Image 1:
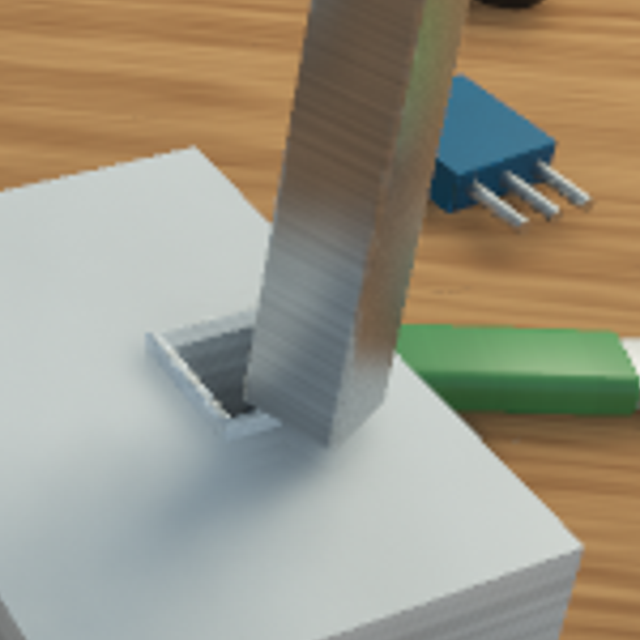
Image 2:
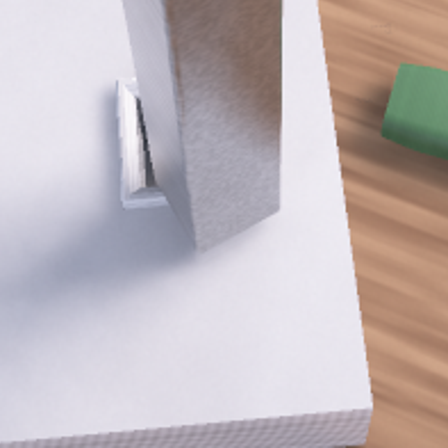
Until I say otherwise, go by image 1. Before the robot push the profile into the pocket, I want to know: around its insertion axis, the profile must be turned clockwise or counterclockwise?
Clockwise

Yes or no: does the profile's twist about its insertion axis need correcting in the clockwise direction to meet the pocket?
Yes

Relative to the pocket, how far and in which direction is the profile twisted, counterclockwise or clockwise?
It's twisted 24° counterclockwise.

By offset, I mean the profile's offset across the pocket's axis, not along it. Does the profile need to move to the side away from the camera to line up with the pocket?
Yes

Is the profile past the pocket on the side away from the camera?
No

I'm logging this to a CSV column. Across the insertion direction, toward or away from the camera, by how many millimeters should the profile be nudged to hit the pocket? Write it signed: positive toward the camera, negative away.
-5

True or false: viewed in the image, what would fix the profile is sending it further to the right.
False

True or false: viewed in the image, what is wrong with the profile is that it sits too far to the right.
True
